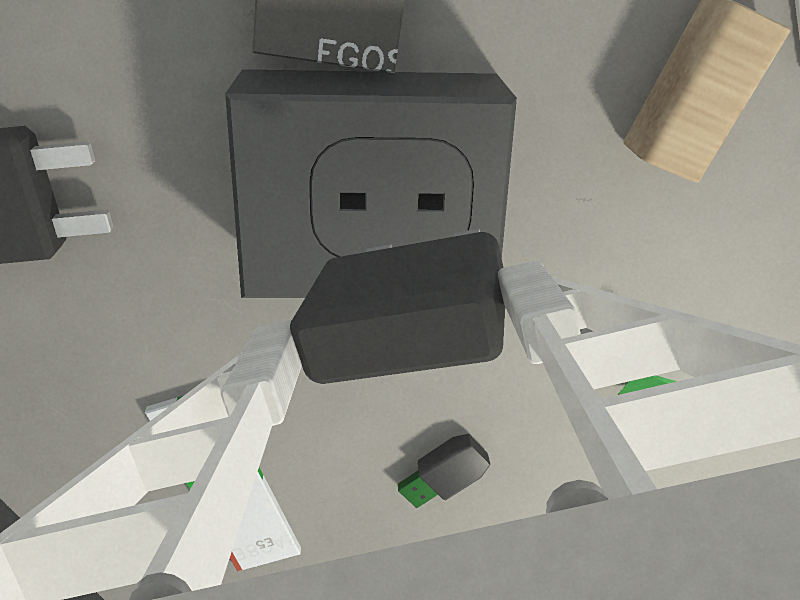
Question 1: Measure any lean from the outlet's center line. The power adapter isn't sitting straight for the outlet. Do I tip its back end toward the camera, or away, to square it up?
Away
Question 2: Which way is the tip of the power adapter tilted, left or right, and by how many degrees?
Right, 10.9 degrees
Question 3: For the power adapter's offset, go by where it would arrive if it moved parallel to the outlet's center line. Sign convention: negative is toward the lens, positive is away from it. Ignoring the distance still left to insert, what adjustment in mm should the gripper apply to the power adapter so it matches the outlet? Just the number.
-1.1
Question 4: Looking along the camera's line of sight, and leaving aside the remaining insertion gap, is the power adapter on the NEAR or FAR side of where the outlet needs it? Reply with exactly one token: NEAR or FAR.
FAR
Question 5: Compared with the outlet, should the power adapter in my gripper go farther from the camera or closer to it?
It should go closer to the camera.
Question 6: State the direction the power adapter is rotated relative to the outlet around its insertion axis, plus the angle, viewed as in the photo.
counterclockwise, 15.4°
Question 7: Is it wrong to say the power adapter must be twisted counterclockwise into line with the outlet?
Yes
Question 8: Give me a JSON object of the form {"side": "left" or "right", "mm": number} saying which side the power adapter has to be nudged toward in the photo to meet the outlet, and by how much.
{"side": "left", "mm": 6.6}
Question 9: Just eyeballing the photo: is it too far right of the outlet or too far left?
It's too far right.
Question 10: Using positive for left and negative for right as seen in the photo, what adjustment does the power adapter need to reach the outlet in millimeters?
+6.6 mm
